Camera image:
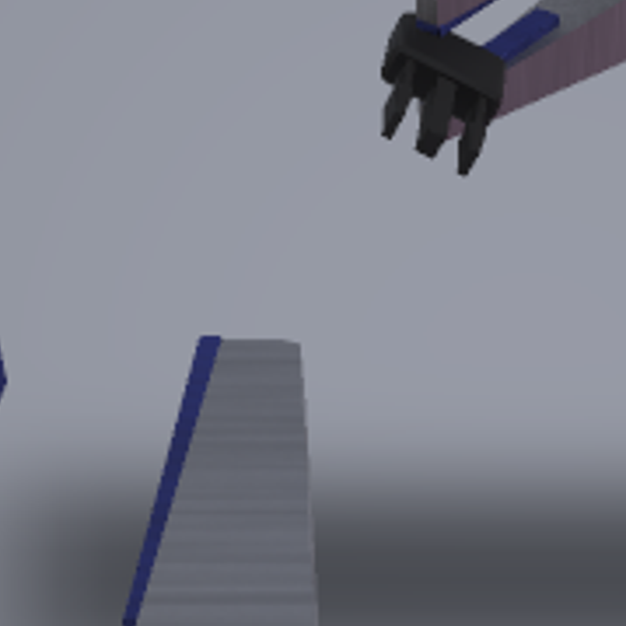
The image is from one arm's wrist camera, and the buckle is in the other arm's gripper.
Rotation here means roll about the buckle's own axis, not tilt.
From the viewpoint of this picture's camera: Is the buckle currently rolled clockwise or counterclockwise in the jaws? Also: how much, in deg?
27° clockwise
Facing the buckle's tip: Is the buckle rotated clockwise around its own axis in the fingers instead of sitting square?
Yes
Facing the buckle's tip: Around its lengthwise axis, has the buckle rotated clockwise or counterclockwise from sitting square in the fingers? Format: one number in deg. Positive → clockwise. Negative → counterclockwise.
27
